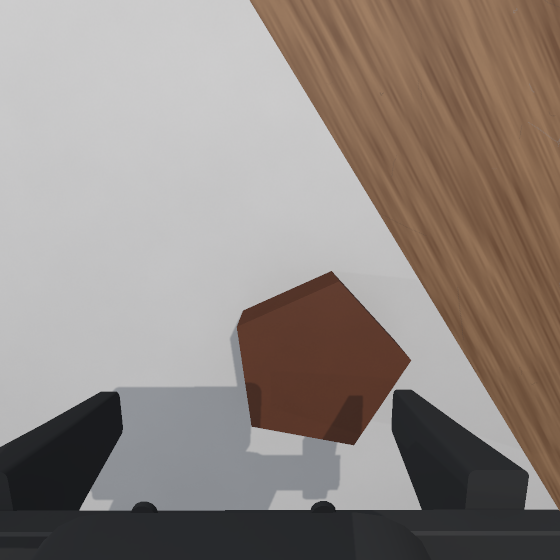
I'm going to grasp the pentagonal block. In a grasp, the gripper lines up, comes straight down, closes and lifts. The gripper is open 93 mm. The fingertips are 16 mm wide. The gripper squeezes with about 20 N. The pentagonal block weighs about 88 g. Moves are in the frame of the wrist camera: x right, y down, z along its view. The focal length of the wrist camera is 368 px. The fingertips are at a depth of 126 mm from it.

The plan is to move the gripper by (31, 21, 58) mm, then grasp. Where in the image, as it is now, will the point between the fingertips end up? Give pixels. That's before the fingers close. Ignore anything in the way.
(325, 411)

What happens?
It's held firmly, and lifts cleanly.
